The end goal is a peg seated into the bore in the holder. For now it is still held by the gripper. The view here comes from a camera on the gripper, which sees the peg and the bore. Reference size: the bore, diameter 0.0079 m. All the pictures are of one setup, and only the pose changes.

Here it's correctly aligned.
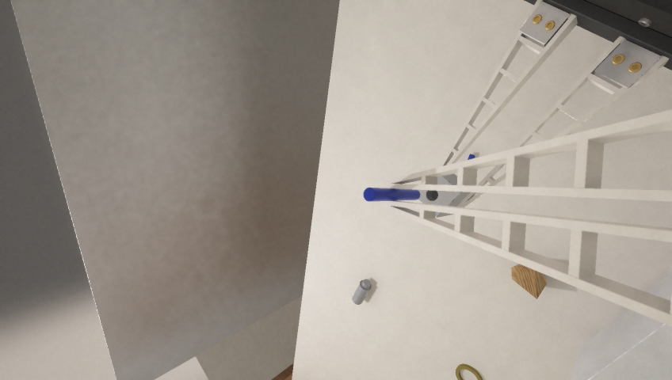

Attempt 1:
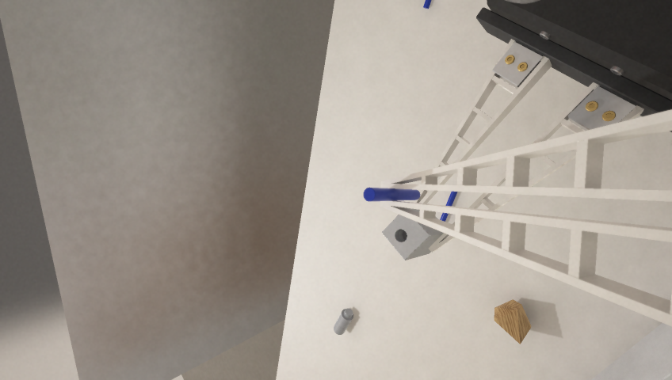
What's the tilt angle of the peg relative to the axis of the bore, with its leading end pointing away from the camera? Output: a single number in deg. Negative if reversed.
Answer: 0
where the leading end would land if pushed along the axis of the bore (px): (420, 195)

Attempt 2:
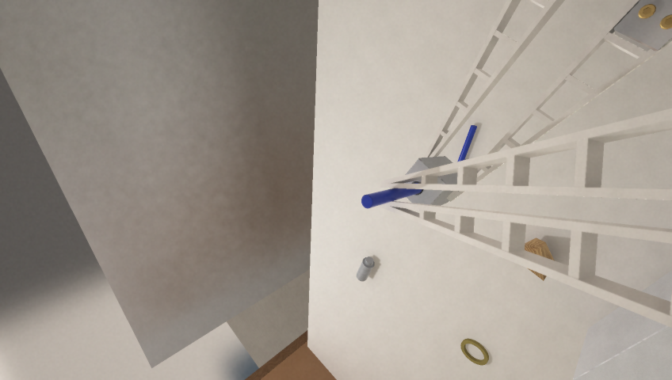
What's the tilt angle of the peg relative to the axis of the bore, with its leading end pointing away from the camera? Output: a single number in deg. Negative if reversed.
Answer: 0
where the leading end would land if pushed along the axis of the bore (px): (417, 188)

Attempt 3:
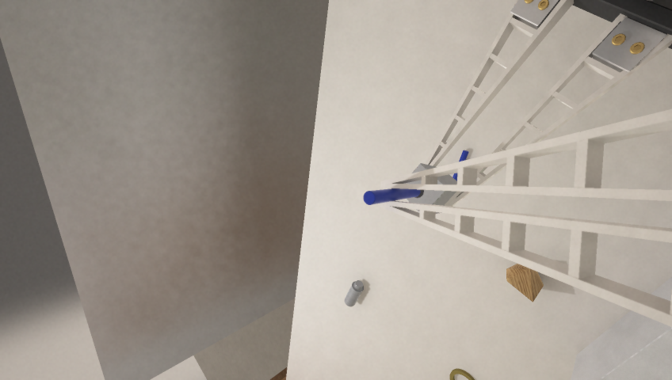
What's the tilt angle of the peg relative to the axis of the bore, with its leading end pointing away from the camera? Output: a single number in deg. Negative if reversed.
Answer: 0
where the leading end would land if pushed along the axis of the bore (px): (421, 191)

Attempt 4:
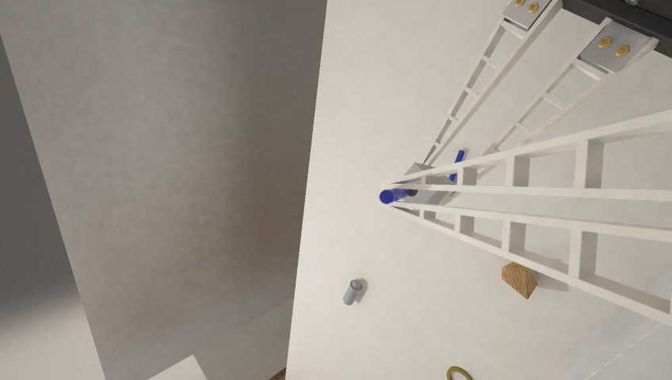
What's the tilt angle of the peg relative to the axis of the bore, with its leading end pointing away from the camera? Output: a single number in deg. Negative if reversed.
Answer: 16
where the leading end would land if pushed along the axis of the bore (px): (410, 192)

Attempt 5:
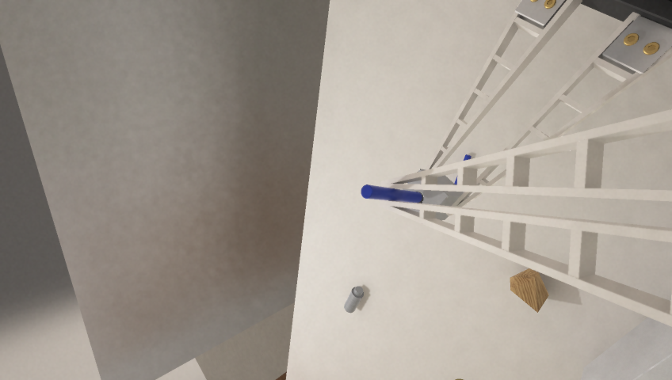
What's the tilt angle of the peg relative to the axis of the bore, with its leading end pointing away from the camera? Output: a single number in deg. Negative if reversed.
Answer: -2
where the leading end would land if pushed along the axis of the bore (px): (418, 197)

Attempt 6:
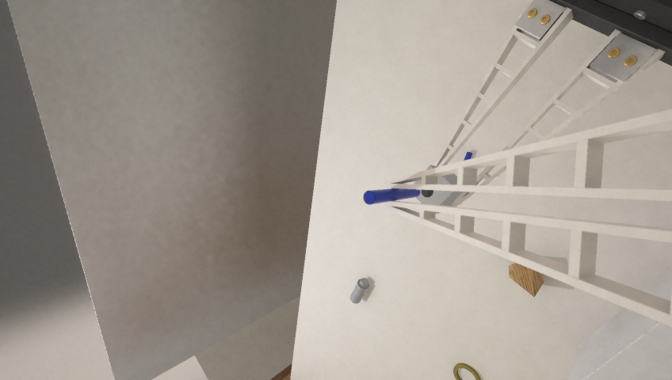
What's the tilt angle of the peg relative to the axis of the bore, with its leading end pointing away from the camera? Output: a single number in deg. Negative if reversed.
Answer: 0
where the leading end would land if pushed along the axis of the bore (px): (430, 192)

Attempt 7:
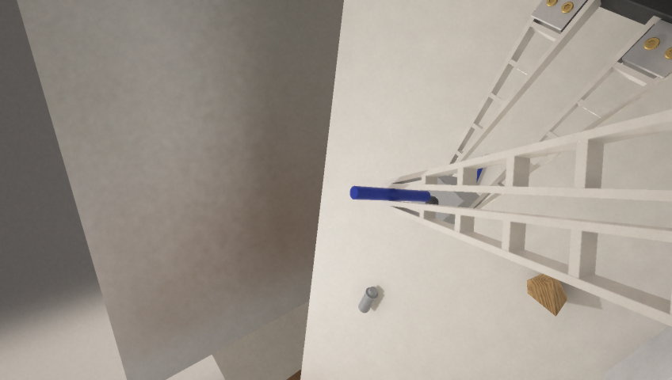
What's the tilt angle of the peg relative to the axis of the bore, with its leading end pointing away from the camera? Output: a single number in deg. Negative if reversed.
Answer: -13
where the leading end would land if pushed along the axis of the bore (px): (434, 196)
